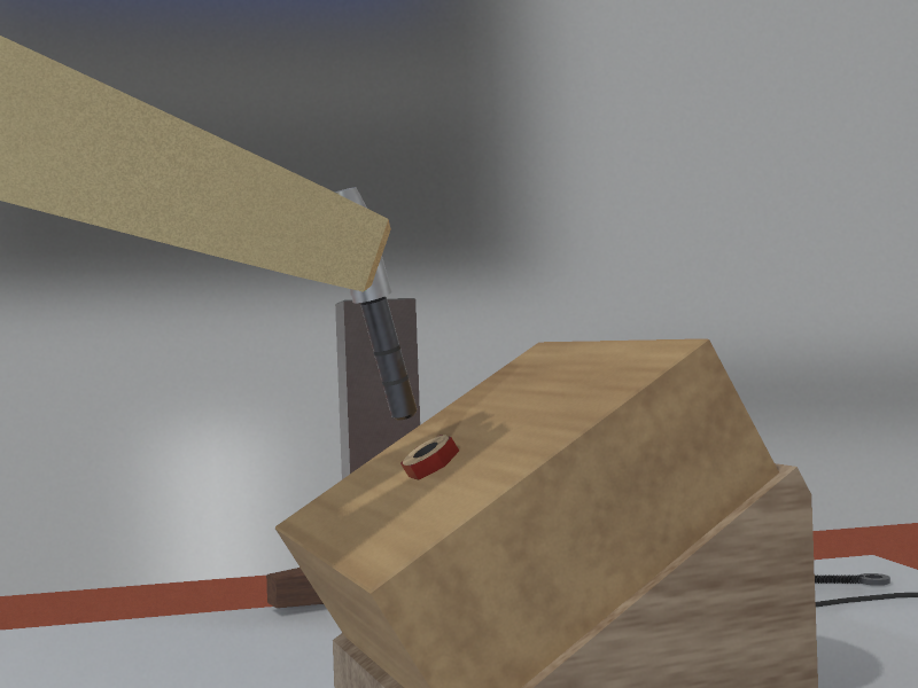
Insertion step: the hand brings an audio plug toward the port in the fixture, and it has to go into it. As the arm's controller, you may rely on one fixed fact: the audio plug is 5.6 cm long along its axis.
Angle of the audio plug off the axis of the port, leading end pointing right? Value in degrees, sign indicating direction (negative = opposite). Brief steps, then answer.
Leading end at (405, 416)
50 mm back along its center line: (349, 213)
If it were straight, that would be at (296, 235)
The difference has a component of 56.6 px right
At about 4.36 px/mm, that's 56.6 / 4.36 = 13.0 mm
Its tail end leans asin(13.0 / 50) = 15° that way, so its leading end points left
Answer: -15
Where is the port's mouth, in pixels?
(425, 450)
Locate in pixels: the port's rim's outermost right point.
(437, 442)
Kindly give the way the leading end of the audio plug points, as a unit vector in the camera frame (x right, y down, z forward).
[0.25, 0.95, 0.21]
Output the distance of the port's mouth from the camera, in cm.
25.8 cm
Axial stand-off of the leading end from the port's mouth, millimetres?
9.7 mm
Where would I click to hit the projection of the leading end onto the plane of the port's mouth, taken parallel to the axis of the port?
(425, 450)
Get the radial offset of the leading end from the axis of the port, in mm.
0.0 mm
